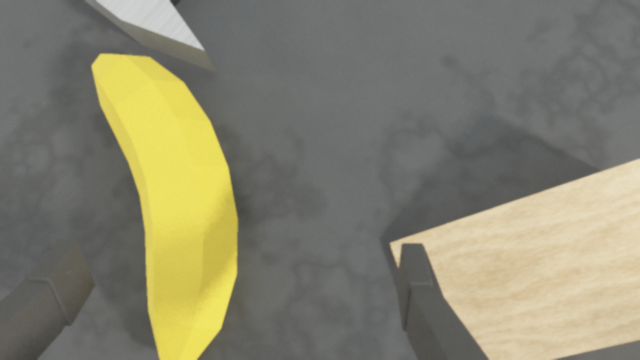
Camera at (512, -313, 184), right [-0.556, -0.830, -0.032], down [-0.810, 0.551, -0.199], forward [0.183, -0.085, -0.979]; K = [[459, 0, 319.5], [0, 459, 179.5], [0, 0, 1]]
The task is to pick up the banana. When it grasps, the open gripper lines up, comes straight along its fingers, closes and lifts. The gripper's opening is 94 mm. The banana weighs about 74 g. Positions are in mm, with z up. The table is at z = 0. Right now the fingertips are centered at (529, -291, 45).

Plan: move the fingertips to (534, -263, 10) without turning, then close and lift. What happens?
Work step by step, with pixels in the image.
Open fingertips: (65, 297) and (315, 300)
Their height above the table: 10 mm
Way in: clear.
The fingers overlap it by 17 mm from their tips.
Width at the pads: 30 mm
Once gripped, the pads press on it about 15° from head-on.
Weight: about 74 g
Center of mass: (171, 186)
The pads can hold that.
Answer: It's held firmly, and lifts cleanly.

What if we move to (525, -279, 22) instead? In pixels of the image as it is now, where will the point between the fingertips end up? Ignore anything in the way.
(231, 294)

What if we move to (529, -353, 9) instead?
(394, 176)

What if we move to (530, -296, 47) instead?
(252, 253)

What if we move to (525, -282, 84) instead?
(177, 301)

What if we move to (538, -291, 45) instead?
(226, 240)

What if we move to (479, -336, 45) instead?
(464, 325)
